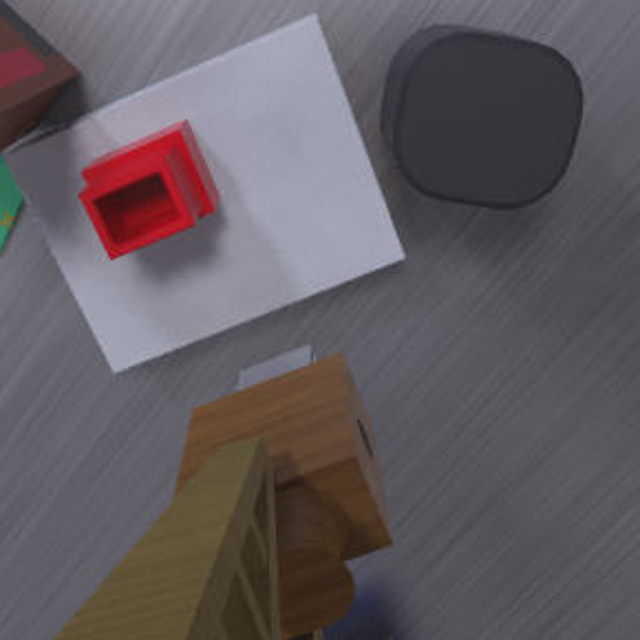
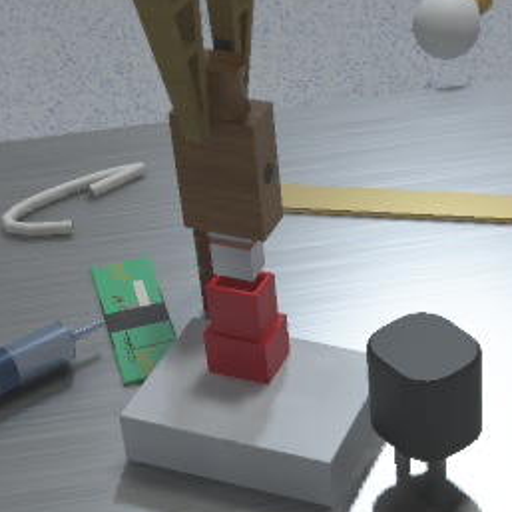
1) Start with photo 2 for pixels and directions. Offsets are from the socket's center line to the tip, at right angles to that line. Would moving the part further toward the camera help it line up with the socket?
No

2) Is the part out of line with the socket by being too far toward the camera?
Yes

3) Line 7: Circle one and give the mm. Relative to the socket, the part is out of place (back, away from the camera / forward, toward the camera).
Forward, toward the camera, 36 mm

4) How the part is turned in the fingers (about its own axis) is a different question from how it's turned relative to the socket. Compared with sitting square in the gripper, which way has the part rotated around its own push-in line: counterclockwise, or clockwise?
It has rotated counterclockwise, by 6 degrees.
